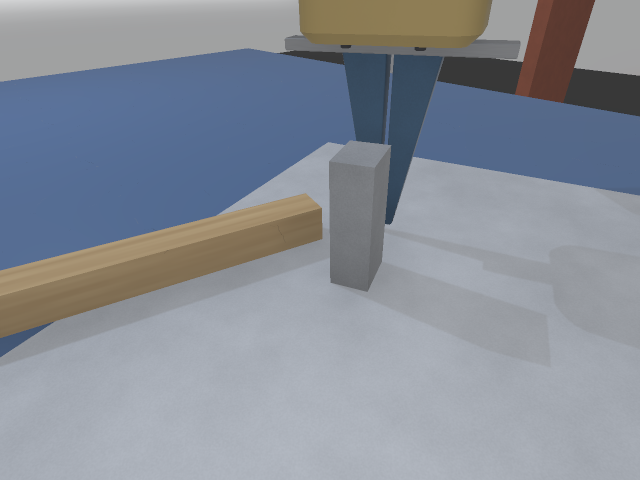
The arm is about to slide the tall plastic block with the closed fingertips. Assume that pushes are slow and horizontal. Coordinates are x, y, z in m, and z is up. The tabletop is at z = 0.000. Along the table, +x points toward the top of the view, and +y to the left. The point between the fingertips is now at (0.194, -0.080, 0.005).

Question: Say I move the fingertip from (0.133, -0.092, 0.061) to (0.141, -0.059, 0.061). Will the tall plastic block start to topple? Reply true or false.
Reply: true

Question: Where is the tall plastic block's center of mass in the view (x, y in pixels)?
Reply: (358, 218)
